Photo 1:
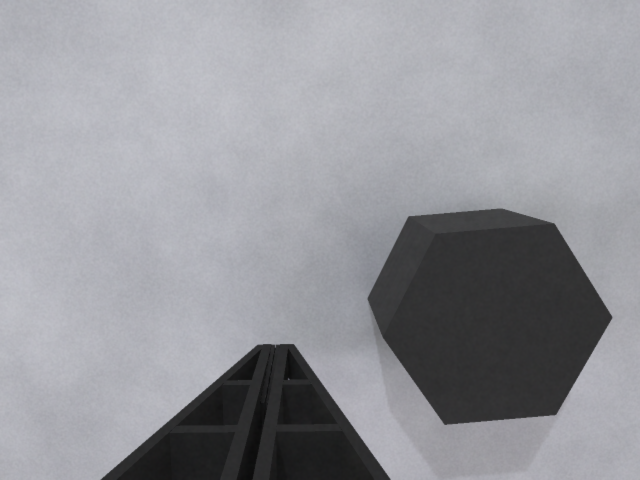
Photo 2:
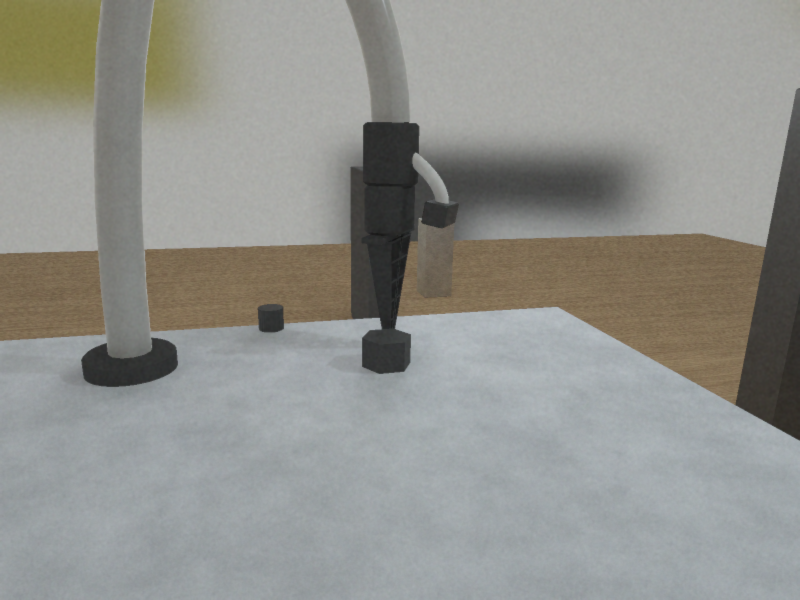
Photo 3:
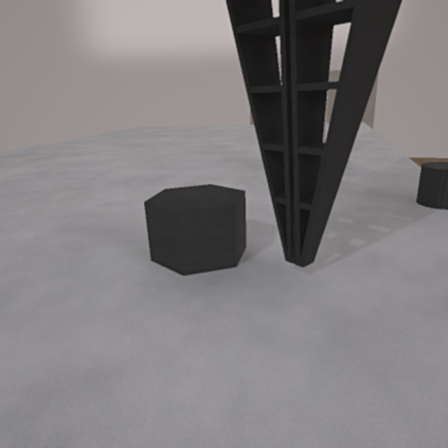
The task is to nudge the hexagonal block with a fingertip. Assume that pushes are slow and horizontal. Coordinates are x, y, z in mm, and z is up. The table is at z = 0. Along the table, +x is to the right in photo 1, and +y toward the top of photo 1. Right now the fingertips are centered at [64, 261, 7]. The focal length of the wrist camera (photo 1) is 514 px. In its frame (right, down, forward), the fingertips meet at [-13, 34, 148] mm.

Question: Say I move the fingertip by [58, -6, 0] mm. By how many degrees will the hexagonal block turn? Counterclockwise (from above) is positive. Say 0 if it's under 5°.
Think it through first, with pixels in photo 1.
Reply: The push goes from [276, 357] to [474, 375].
In photo 1, it goes mostly right.
The center of mass is at [475, 306]. Projected to the push's height, it's at [464, 296].
The push's line passes below the center of mass.
Pushing right, below the center of mass, turns it counterclockwise.
Answer: 39
